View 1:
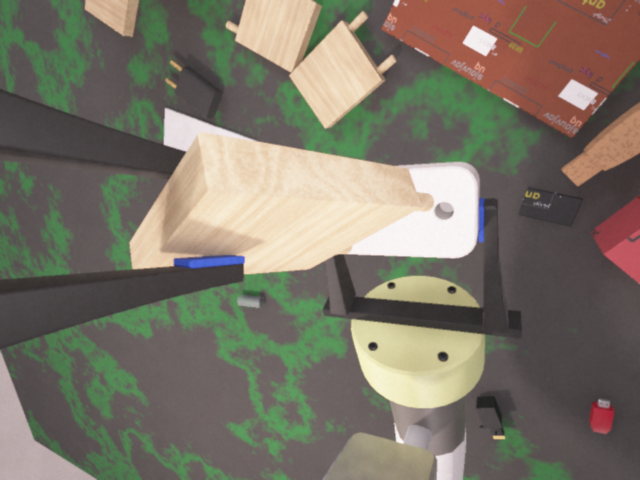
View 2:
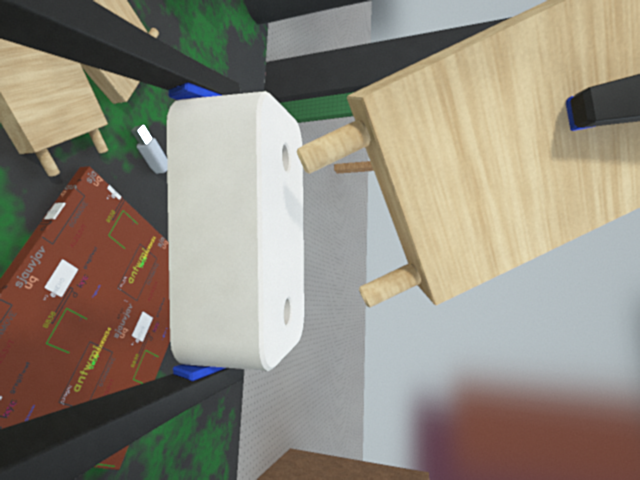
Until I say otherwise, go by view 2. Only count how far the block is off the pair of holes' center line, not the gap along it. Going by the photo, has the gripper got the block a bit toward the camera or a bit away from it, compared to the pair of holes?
A bit toward the camera, 2.9 mm.
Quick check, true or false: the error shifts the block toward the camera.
True
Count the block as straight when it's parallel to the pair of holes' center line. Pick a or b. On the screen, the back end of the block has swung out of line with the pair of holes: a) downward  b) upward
b
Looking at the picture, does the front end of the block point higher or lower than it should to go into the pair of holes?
lower
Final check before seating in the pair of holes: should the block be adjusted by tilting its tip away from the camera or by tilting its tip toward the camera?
It should be adjusted by tilting its tip 13° away from the camera.
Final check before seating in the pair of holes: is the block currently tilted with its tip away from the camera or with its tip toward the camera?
It is tilted with its tip 13° toward the camera.
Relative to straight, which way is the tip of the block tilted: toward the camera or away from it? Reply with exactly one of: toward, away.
toward
